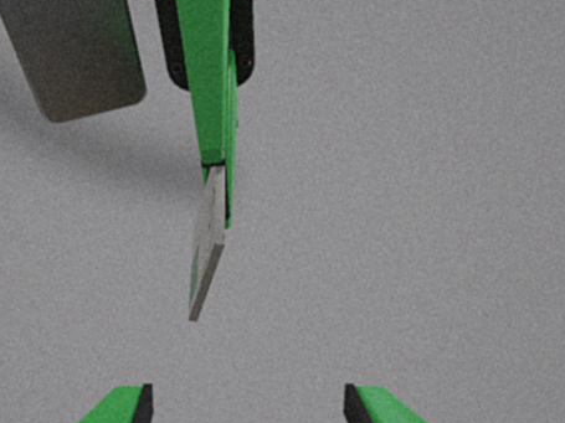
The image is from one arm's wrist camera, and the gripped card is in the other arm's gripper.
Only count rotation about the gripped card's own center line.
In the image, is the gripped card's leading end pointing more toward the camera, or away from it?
Toward

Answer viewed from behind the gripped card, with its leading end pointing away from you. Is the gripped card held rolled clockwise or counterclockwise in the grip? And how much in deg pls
19 degrees counterclockwise

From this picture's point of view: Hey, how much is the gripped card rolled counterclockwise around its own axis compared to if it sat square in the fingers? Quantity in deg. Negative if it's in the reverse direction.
-19

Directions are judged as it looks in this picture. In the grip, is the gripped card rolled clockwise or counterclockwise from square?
Clockwise
